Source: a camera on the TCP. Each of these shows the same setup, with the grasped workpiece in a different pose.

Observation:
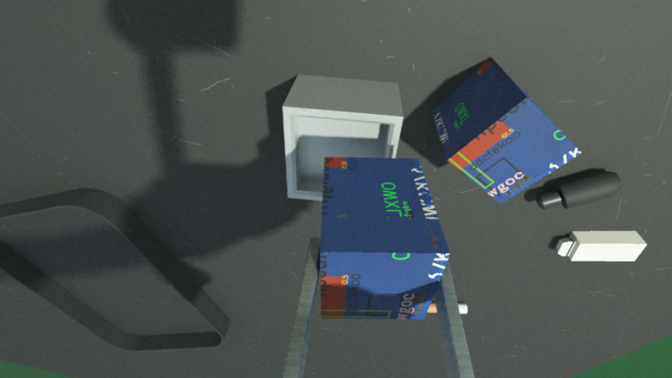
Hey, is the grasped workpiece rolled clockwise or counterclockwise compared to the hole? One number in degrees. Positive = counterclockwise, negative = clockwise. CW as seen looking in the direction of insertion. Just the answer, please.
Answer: 1.6
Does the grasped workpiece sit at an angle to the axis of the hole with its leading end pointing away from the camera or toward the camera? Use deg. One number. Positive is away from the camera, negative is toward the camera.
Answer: -0.9
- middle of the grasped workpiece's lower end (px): [367, 193]
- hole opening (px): [339, 162]

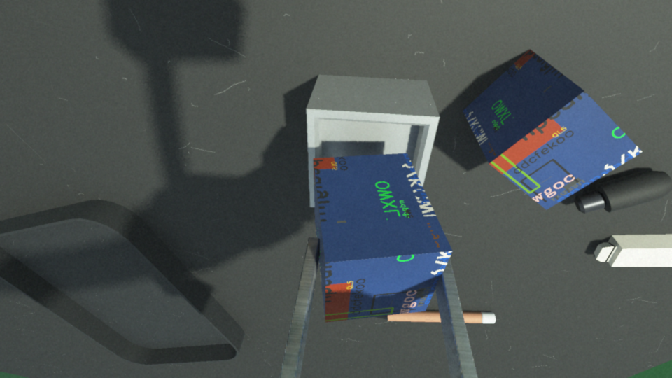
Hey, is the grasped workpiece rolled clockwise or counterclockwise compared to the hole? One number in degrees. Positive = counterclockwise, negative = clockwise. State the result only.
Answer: 0.0
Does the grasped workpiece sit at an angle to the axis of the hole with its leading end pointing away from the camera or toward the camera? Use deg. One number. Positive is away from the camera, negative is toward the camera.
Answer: -5.0
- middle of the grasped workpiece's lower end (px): [357, 190]
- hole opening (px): [366, 167]

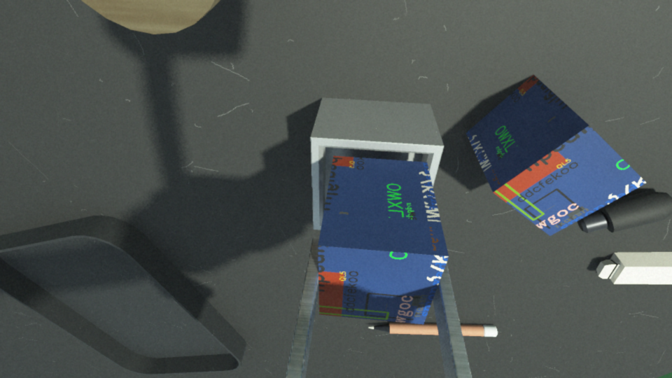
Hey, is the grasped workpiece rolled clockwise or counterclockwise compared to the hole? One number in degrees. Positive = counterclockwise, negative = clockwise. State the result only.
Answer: 0.0
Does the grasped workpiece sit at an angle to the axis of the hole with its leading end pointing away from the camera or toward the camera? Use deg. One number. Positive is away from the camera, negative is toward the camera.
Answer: 0.0
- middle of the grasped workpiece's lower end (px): [375, 194]
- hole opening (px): [370, 193]

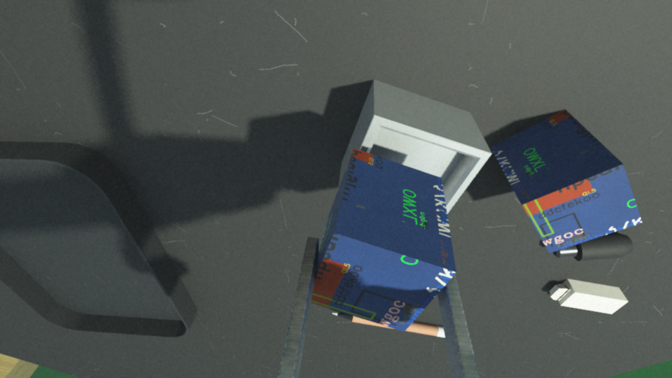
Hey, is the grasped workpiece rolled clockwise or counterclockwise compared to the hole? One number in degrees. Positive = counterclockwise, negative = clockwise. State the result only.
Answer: 1.1
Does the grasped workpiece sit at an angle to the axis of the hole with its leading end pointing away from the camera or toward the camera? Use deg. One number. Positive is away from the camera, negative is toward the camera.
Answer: 2.0
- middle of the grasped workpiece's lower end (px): [381, 196]
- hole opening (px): [407, 182]

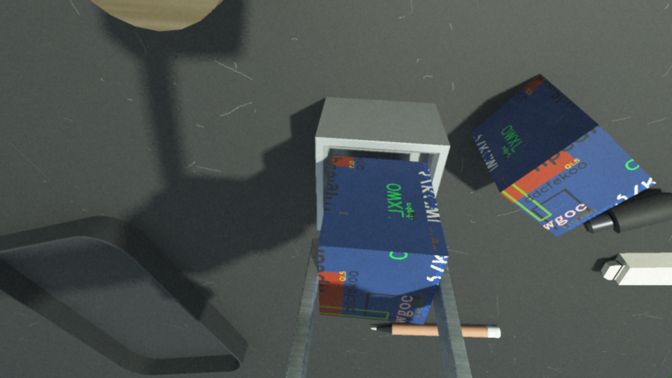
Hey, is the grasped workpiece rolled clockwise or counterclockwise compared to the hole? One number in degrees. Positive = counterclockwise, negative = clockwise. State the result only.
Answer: 0.0
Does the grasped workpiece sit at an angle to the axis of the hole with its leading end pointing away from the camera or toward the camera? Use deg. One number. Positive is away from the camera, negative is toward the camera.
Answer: 0.0
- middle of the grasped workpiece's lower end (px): [375, 194]
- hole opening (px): [375, 193]
